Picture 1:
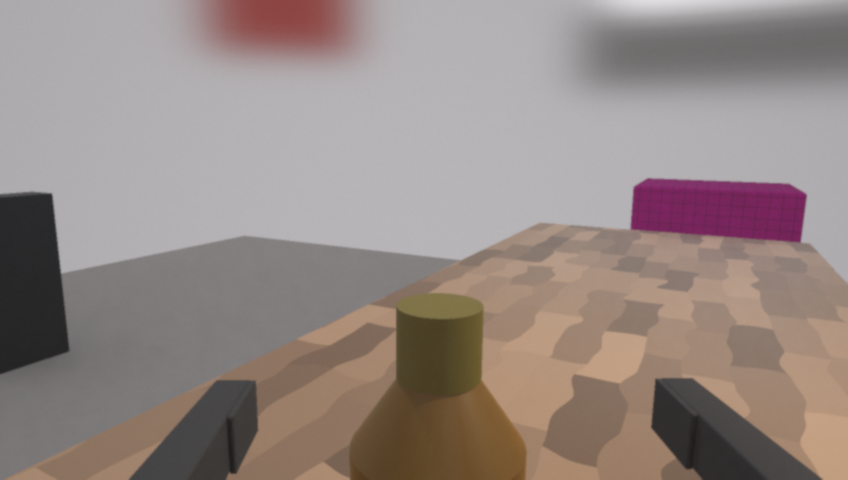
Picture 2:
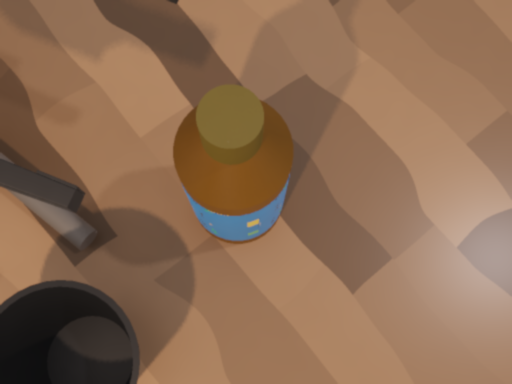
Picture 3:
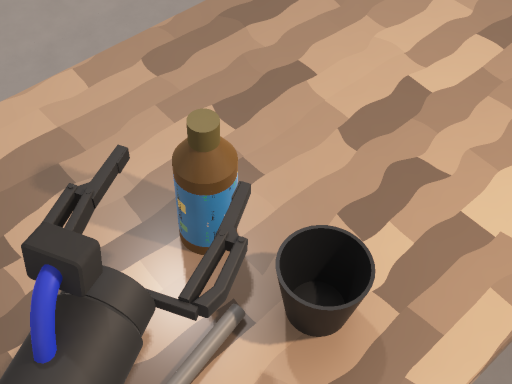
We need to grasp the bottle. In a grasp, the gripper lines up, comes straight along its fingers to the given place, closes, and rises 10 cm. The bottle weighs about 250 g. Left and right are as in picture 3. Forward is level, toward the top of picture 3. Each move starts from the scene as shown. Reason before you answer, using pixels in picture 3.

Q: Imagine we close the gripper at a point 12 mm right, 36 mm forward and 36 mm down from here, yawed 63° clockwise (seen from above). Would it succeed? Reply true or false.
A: Open fingertips: [198, 125] and [206, 207]
Their height above the table: 114 mm
Way in: clear.
The fingers overlap it by 26 mm from their tips.
Width at the pads: 58 mm
Once gripped, the pads press on it about 10° from head-on.
Weight: about 250 g
Center of mass: [206, 190]
The pads can hold that.
Answer: true

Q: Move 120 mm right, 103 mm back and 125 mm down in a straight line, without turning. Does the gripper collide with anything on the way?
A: Path of the gripper's tip: [183, 169] to [323, 357]
Height above the table: 150 mm to 25 mm
After 112 mm, a finger hits the cup at [315, 308].
Answer: Yes

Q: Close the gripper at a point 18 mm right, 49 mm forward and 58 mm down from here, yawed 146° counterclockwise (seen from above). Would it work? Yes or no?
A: Open fingertips: [182, 137] and [240, 203]
Their height above the table: 92 mm
Way in: clear.
The fingers overlap it by 23 mm from their tips.
Width at the pads: 56 mm
Once gripped, the pads press on it about 10° from head-on.
Weight: about 250 g
Center of mass: [206, 190]
The pads can hold that.
Answer: Yes

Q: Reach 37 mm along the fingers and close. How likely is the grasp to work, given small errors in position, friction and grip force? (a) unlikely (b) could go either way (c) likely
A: Open fingertips: [148, 122] and [255, 152]
Their height above the table: 150 mm
Way in: clear.
The fingers overlap it by 5 mm from their tips.
They meet a corner or a slope.
That's too steep for friction to hold.
Answer: a

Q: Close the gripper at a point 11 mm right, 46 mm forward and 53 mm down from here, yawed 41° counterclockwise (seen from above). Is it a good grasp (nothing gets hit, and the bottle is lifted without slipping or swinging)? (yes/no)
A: Open fingertips: [150, 182] and [251, 155]
Their height above the table: 97 mm
Way in: clear.
The fingers overlap it by 32 mm from their tips.
Width at the pads: 58 mm
Once gripped, the pads press on it head-on.
Weight: about 250 g
Center of mass: [206, 190]
The pads can hold that.
Answer: yes
